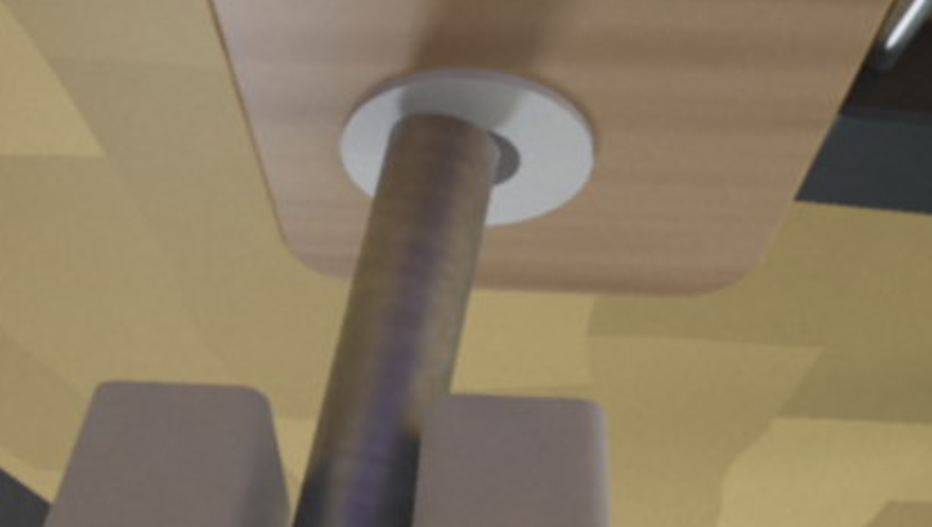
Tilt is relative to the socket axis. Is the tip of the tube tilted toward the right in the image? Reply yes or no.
yes
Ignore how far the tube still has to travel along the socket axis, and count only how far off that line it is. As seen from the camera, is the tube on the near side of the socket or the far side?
near
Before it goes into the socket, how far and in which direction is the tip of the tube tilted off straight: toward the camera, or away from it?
3° toward the camera
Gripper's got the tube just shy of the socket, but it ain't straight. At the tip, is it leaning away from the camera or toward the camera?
Toward
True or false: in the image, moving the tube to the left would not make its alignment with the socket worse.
False
